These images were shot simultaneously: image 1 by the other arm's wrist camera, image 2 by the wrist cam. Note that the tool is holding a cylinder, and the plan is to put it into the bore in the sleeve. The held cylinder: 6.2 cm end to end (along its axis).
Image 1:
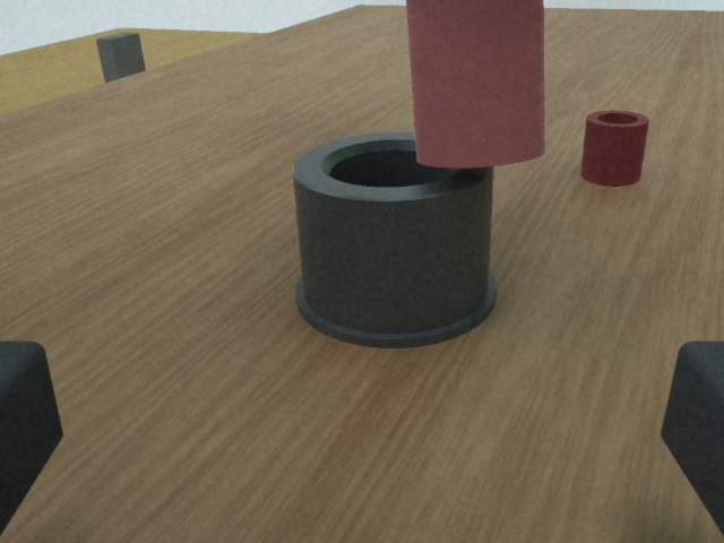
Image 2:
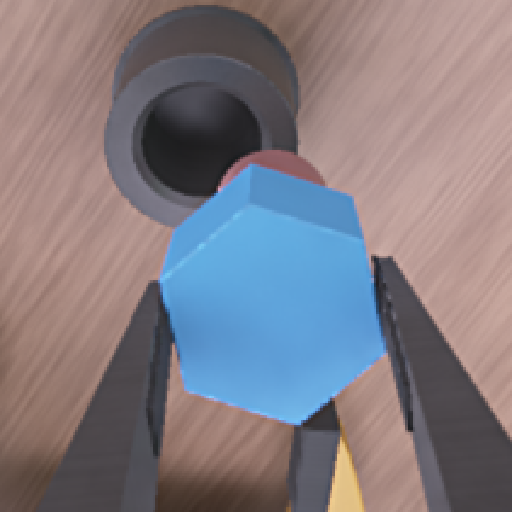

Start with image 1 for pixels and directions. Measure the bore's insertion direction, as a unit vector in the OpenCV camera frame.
[0.04, 0.88, 0.47]
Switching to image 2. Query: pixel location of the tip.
(273, 204)
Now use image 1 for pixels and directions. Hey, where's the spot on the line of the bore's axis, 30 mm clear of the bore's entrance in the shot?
(389, 19)
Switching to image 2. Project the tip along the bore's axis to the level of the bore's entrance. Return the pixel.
(272, 196)
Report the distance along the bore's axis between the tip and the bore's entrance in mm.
4.2 mm
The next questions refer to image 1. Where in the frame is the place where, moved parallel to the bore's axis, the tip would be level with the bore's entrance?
(479, 174)
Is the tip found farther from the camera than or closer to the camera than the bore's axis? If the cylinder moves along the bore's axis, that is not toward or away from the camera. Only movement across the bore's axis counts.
closer
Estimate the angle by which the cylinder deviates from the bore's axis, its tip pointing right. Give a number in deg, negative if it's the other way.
+4
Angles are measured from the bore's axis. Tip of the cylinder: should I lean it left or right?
Left.
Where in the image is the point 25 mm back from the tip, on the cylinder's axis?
(474, 27)
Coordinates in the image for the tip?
(479, 155)
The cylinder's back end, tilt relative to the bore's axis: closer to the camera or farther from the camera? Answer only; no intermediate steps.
farther
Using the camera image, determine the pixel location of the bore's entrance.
(392, 161)
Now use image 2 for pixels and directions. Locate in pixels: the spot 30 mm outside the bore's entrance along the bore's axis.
(196, 207)
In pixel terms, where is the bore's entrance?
(201, 146)
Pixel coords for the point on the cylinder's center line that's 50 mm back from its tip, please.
(273, 290)
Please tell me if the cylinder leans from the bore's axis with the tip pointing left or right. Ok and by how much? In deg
right, 2°
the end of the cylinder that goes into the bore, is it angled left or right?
right
